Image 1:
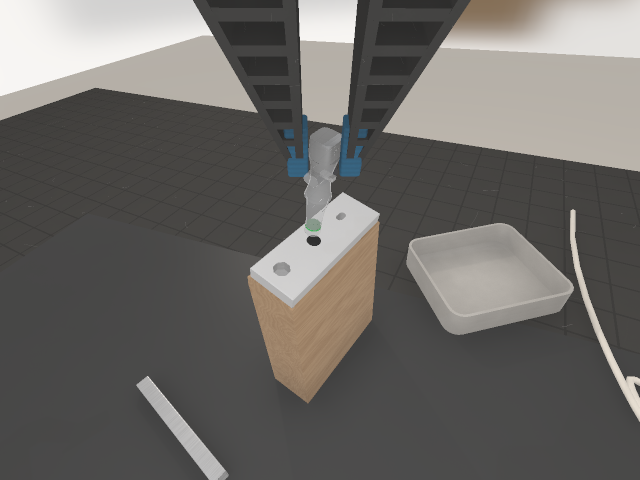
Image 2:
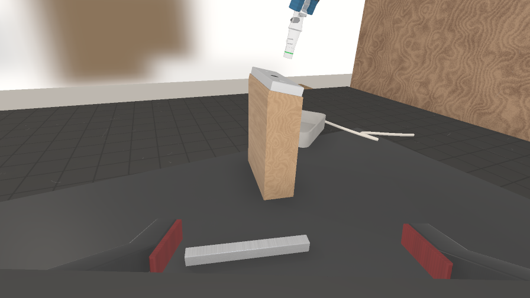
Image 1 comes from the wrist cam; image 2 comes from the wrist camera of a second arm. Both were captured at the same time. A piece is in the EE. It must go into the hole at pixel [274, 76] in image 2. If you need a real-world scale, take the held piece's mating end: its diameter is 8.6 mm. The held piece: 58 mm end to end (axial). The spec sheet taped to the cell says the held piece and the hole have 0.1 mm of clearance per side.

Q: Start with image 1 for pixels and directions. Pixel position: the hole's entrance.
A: [313, 240]
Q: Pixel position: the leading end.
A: [312, 231]
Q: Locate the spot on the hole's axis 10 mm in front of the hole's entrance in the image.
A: [315, 229]
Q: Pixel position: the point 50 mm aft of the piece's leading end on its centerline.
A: [324, 152]
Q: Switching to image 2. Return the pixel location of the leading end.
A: [287, 58]
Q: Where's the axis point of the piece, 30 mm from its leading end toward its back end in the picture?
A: [296, 24]
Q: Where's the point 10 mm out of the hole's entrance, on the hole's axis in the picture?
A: [276, 66]
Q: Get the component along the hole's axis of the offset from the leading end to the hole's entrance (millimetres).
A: 20 mm
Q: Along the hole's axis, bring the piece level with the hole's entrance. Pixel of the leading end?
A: [281, 78]
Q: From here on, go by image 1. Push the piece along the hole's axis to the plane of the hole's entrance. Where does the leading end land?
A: [308, 255]
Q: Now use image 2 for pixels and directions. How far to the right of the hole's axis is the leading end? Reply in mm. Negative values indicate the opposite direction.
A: 8
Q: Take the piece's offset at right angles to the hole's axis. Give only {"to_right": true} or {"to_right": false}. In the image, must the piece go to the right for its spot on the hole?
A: {"to_right": false}
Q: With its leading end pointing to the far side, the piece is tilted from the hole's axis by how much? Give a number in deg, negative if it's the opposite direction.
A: 0
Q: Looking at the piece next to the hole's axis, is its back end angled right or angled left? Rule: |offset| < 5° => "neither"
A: neither
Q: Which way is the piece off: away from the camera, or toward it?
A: toward
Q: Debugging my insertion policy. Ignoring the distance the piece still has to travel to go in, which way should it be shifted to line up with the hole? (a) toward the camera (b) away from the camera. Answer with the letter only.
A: b
